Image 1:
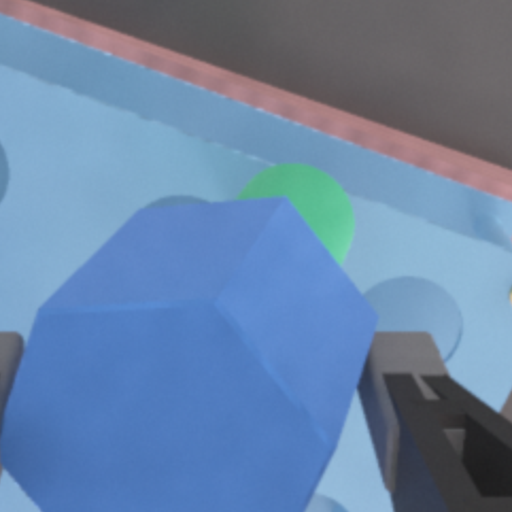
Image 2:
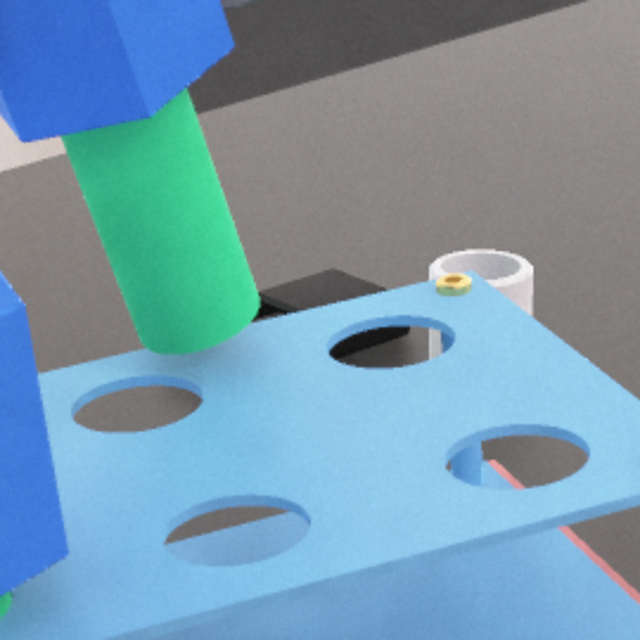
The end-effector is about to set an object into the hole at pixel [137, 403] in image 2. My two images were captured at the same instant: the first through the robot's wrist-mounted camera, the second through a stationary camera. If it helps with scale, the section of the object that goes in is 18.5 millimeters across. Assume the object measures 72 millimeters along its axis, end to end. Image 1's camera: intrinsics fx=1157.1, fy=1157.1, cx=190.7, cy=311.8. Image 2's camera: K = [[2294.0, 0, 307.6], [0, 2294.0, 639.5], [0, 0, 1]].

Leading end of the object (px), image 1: (294, 221)
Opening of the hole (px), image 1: (181, 251)
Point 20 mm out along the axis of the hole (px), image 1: (175, 300)
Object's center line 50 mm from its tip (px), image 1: (211, 358)
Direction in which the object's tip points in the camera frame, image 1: [0.27, -0.38, 0.88]
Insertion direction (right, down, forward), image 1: [0.04, -0.40, 0.91]
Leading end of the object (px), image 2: (199, 317)
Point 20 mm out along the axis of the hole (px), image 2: (116, 270)
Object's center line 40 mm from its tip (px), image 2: (108, 72)
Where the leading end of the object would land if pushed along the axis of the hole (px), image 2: (203, 350)
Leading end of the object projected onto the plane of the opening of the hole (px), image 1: (292, 210)
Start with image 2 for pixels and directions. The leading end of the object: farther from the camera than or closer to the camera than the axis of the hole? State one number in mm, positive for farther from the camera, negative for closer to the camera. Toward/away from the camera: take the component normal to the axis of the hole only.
15.6
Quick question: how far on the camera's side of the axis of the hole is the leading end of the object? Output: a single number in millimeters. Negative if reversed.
-15.6
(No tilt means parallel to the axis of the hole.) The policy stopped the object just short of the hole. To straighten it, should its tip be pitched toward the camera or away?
Its tip should be pitched toward the camera.
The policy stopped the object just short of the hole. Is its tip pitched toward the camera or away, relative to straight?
Its tip is pitched away from the camera.
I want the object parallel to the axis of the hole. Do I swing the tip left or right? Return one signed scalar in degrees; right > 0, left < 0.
-11
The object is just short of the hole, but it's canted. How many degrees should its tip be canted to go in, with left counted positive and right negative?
+11°
